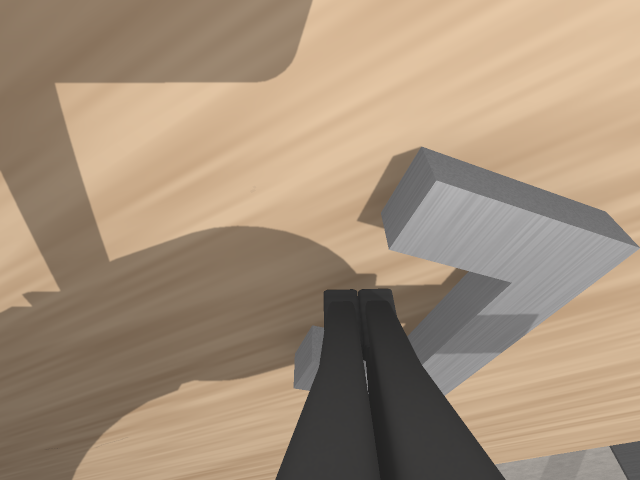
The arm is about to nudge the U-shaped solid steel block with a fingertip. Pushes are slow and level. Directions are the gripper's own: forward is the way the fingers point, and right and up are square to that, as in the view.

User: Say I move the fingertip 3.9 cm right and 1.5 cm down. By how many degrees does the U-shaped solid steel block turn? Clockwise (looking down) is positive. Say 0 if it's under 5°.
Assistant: 0

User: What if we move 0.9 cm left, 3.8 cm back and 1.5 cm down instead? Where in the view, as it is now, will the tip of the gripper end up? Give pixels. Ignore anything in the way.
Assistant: [325, 476]

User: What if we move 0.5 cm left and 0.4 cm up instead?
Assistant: [340, 286]

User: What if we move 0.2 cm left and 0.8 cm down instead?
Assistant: [349, 315]
